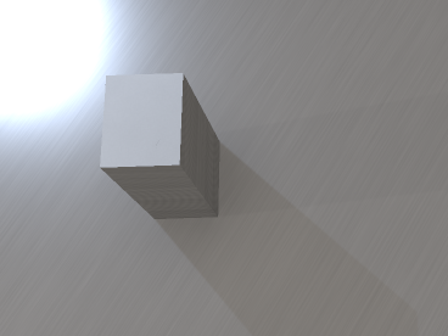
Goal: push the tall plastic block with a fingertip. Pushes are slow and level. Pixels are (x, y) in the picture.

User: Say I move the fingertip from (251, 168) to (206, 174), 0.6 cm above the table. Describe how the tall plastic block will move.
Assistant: It slides along with almost no turn.
